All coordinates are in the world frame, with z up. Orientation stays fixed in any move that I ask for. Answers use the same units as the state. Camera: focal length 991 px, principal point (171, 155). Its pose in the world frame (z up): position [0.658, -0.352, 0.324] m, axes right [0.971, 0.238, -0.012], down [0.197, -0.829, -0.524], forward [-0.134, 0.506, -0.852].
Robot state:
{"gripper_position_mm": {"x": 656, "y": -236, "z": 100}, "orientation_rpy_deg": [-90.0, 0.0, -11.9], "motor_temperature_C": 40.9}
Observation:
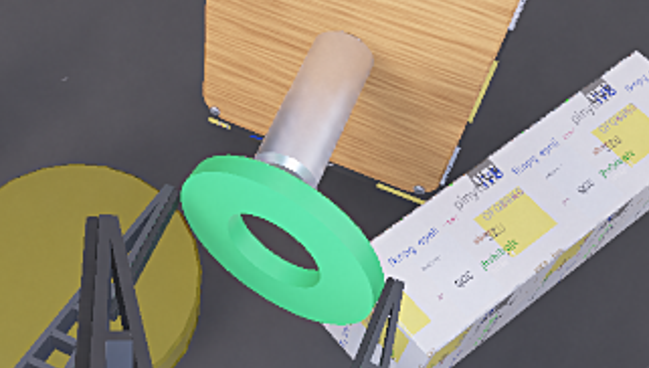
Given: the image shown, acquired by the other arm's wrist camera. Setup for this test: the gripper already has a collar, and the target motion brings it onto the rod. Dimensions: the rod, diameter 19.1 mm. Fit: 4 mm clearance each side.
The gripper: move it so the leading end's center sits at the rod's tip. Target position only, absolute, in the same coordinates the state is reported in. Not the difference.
{"x": 652, "y": -212, "z": 86}
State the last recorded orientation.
[-90.0, 0.0, -11.9]
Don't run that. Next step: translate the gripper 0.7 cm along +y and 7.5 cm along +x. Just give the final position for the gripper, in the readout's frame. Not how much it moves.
{"x": 731, "y": -229, "z": 100}
